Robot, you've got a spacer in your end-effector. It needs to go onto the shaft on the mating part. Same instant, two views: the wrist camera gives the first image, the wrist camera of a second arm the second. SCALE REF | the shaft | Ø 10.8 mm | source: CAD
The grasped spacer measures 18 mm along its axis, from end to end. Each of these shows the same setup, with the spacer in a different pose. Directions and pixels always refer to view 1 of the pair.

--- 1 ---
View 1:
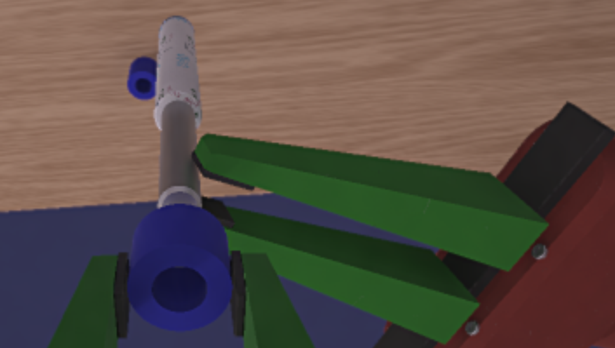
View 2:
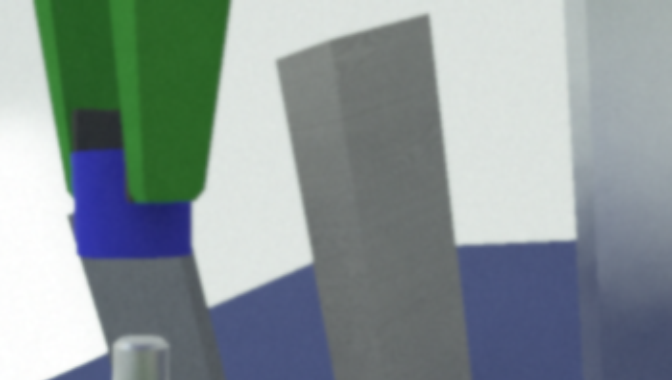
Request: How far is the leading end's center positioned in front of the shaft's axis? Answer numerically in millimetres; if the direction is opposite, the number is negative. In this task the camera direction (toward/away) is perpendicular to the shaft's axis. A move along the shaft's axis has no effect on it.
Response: -1.5
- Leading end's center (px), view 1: (180, 246)
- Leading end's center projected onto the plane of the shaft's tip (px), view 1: (179, 213)
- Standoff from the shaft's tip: 16.0 mm

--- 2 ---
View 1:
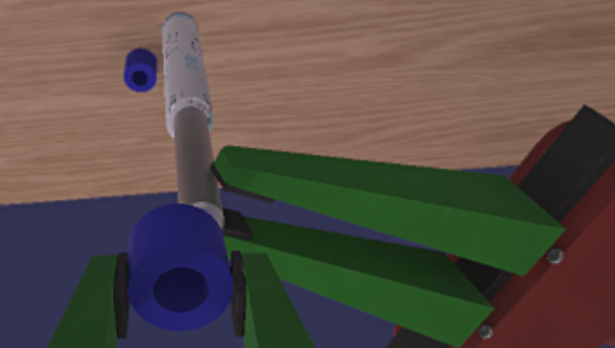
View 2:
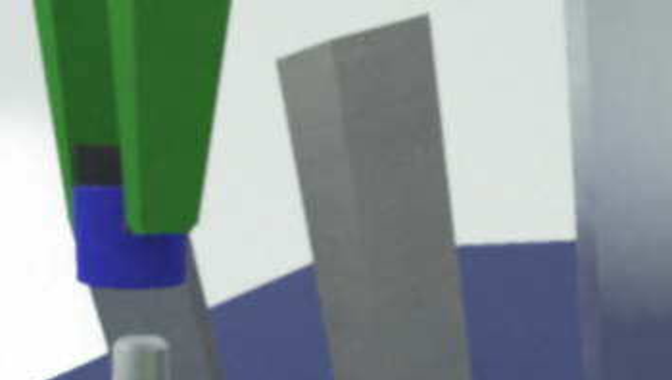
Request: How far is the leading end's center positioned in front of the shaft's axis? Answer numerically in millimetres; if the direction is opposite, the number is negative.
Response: 1.1
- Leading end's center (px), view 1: (176, 245)
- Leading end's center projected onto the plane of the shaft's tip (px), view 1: (175, 222)
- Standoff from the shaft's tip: 10.4 mm

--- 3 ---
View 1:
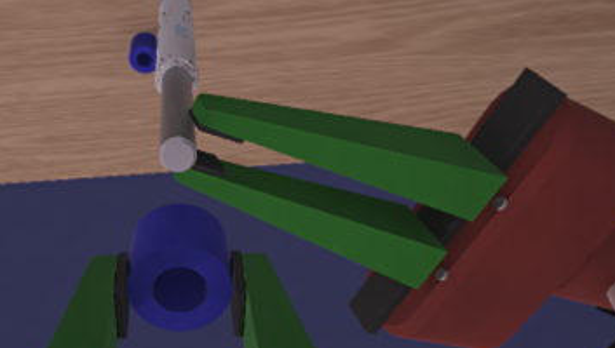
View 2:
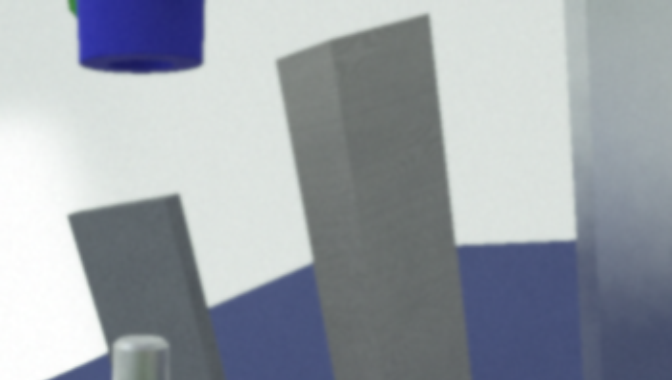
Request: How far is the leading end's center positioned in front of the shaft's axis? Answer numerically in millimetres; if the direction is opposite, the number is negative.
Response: 0.0
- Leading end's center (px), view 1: (179, 245)
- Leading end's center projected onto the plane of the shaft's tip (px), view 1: (178, 156)
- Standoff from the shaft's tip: 47.7 mm

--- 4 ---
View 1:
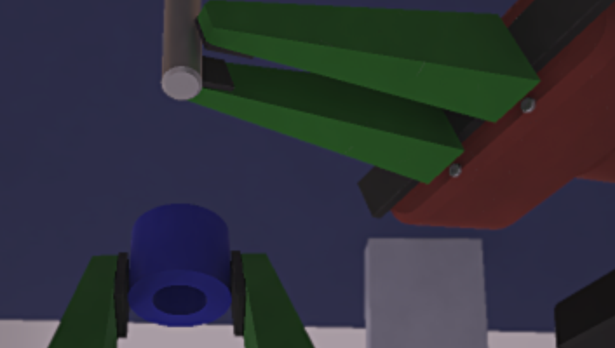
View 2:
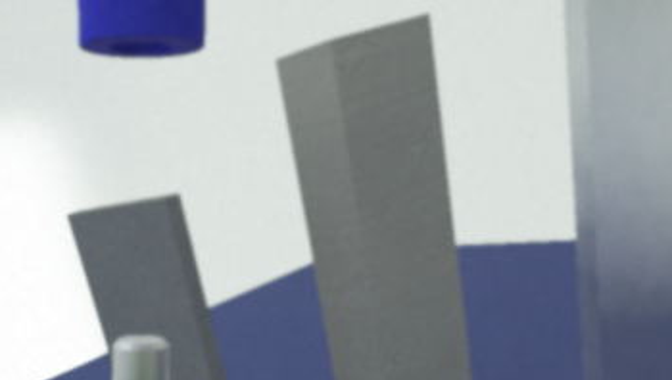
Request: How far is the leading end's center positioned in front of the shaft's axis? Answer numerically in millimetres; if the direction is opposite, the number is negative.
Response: 0.1
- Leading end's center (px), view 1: (180, 235)
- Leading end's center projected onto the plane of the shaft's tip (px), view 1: (182, 85)
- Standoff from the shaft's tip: 50.3 mm

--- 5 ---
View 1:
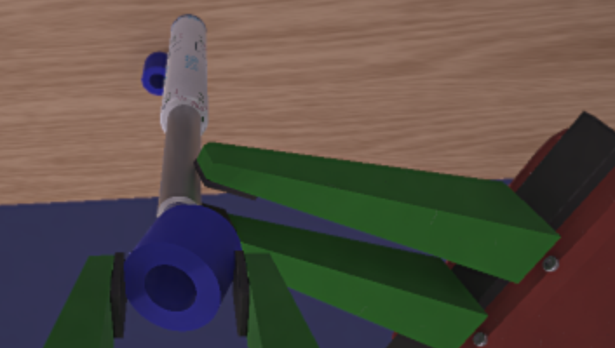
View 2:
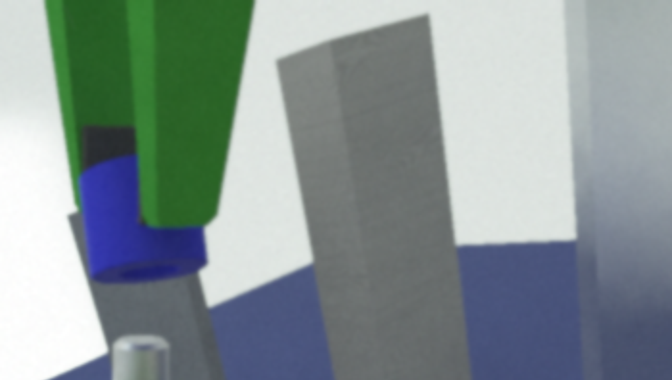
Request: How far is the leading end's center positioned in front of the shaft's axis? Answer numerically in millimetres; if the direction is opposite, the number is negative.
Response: 0.0
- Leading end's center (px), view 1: (196, 247)
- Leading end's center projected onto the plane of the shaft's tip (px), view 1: (196, 218)
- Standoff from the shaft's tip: 13.1 mm

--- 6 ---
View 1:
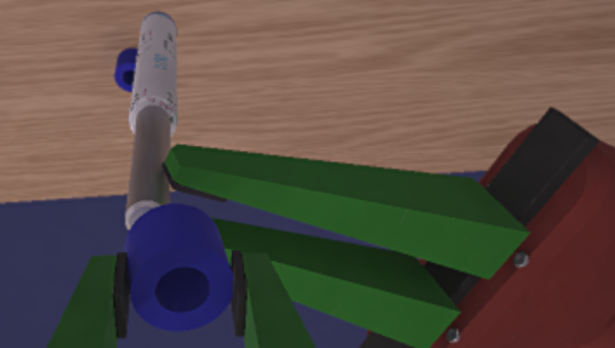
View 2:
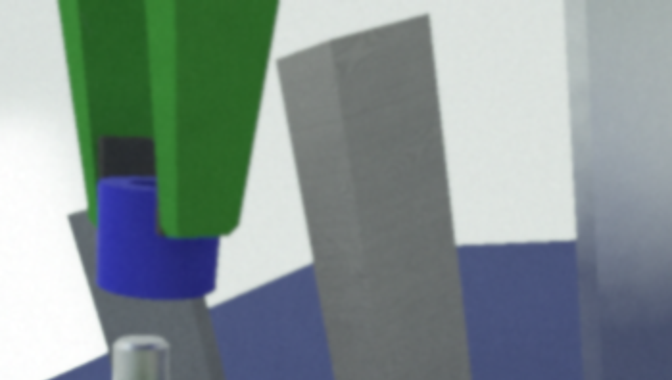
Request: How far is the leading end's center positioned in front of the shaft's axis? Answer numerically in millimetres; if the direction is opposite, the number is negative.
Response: 0.6
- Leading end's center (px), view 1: (172, 245)
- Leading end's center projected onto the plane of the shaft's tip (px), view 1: (172, 221)
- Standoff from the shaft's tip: 10.9 mm
